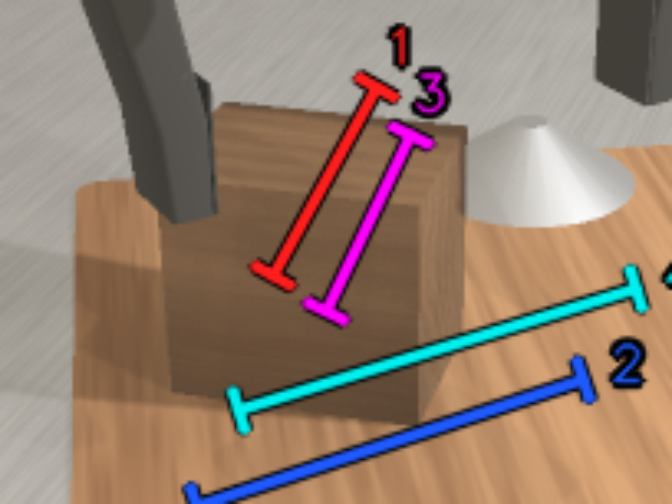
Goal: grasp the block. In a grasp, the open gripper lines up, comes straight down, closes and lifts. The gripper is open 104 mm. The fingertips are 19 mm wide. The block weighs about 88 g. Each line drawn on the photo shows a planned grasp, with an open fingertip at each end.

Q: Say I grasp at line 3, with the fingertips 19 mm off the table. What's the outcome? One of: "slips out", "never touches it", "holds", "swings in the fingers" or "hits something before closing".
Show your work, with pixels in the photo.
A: Open fingertips: (326, 311) and (410, 135)
Way in: a finger hits the block at (363, 172).
Answer: hits something before closing
